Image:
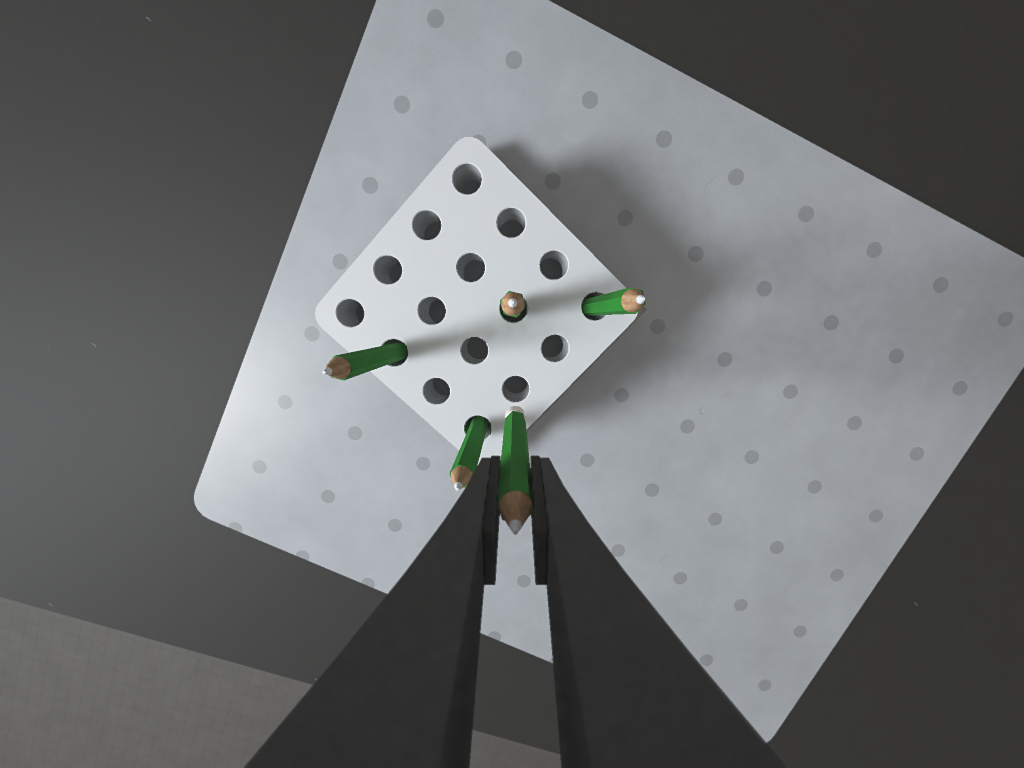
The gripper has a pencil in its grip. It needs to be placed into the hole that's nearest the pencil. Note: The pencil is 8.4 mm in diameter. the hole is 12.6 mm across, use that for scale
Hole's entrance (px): [515, 389]
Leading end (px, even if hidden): [515, 415]
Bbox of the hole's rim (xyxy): [502, 375, 529, 402]
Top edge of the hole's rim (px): [515, 375]
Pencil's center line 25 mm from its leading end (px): [515, 432]
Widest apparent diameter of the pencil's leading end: 15 px
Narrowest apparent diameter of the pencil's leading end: 15 px
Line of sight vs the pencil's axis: 14 degrees
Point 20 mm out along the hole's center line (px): [515, 397]
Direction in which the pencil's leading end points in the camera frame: [0.00, -0.16, 0.99]
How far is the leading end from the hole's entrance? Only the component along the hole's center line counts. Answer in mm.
Can't tell exactly from nearly end-on: roughly 13 to 33 mm. A look from the side would settle it.
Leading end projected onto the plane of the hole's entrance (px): [515, 403]
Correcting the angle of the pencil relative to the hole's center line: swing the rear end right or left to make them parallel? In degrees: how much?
0 degrees
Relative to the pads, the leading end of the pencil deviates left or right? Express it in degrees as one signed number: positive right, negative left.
0
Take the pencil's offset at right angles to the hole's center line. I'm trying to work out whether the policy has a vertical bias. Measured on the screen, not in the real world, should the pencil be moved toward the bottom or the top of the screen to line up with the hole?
Top
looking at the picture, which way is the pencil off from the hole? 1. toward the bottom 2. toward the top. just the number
1
